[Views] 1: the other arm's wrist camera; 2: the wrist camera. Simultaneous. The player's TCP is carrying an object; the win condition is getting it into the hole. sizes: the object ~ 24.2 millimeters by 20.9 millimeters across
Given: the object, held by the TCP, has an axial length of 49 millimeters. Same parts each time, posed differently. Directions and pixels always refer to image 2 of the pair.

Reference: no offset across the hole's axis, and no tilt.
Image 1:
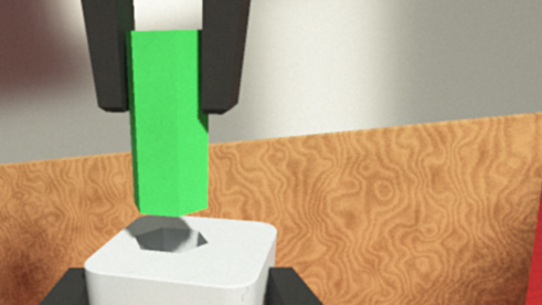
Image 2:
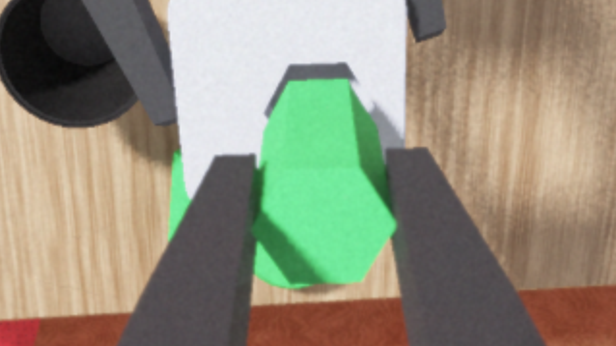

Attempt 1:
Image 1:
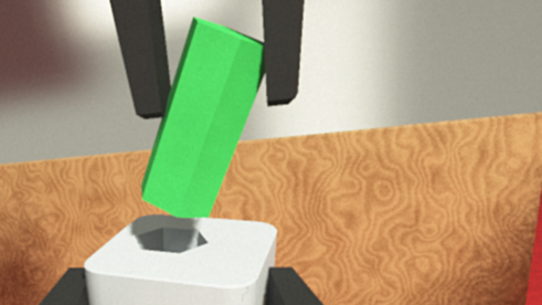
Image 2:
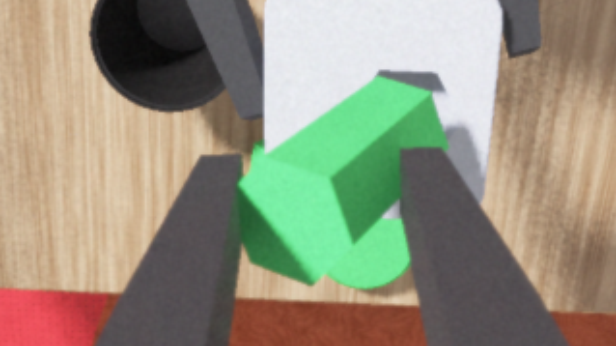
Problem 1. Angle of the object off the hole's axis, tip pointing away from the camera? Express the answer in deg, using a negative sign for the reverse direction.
-0.7
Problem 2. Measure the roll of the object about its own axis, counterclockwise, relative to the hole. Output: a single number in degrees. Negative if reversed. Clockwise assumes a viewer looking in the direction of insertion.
-7.7
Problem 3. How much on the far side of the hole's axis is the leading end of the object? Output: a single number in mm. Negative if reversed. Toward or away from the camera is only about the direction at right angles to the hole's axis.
-1.8

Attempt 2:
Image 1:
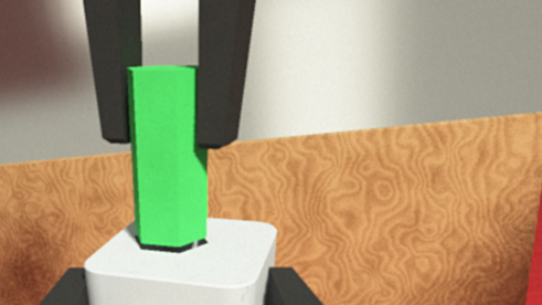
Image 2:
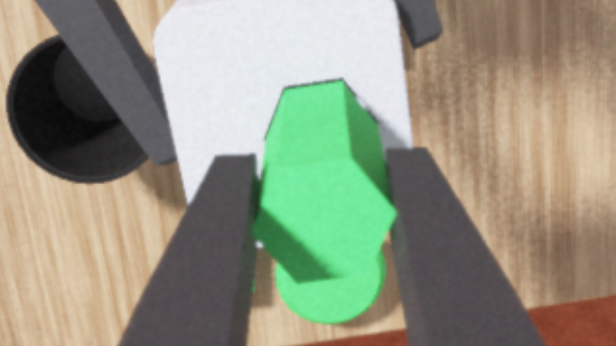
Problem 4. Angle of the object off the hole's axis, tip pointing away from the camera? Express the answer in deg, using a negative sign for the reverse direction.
0.0
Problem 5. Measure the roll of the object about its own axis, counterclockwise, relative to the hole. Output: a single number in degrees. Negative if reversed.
0.0
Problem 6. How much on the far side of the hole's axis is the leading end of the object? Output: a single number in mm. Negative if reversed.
-0.1
